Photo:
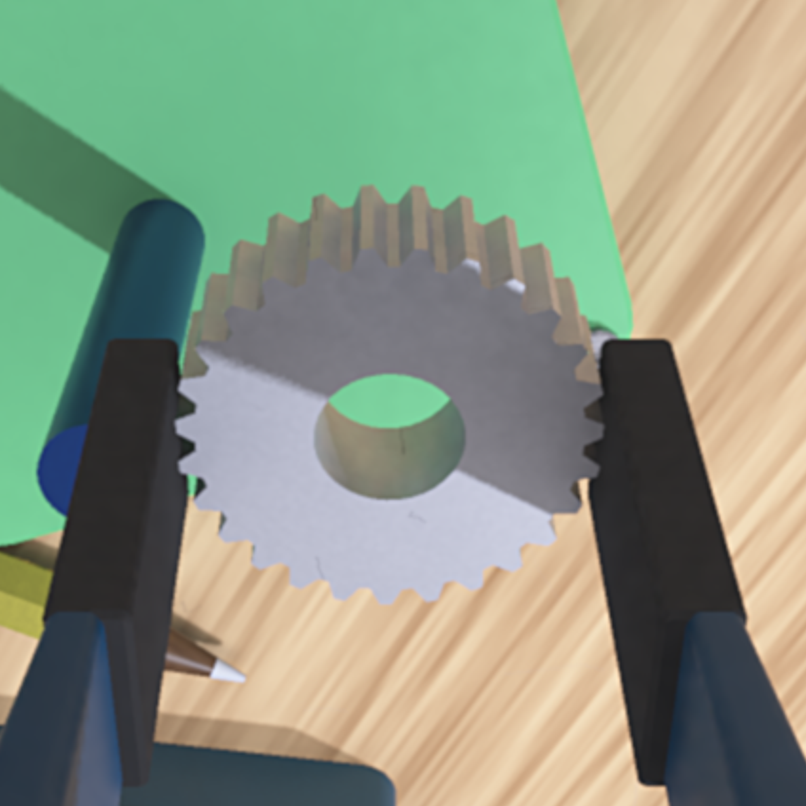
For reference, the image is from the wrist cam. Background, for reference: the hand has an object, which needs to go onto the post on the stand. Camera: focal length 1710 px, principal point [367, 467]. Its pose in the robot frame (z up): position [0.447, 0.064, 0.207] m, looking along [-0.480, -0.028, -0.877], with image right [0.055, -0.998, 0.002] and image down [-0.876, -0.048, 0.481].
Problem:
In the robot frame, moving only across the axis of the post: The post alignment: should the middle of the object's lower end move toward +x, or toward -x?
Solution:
-x
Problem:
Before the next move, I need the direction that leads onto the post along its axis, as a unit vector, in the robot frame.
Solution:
[0.00, 0.00, -1.00]
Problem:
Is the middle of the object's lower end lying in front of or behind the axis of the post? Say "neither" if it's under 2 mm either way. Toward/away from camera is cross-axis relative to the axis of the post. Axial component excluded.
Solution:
in front
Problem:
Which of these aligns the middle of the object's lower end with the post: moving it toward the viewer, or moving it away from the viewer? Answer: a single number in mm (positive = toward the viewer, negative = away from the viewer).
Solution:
-17
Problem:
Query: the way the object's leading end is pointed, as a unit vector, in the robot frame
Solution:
[0.12, 0.00, -0.99]
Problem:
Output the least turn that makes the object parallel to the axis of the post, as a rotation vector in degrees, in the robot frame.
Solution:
[0, 7, 0]
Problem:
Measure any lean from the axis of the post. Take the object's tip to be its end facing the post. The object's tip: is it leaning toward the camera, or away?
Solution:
toward
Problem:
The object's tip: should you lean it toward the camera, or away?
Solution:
away
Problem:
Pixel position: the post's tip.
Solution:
[94, 476]
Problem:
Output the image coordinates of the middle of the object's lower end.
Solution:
[388, 368]
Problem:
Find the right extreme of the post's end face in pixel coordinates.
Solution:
[152, 484]
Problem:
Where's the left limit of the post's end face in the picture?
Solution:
[36, 468]
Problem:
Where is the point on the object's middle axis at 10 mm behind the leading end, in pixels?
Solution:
[389, 435]
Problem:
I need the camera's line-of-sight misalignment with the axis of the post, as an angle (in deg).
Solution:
30
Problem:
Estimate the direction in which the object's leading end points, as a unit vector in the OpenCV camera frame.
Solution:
[0.00, -0.58, 0.81]
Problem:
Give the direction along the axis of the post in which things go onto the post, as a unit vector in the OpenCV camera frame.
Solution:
[0.00, -0.48, 0.88]
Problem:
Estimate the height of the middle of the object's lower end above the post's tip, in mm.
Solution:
5
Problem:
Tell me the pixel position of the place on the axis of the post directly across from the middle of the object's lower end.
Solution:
[86, 504]
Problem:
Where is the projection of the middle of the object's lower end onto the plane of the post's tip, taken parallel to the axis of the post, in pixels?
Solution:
[387, 343]
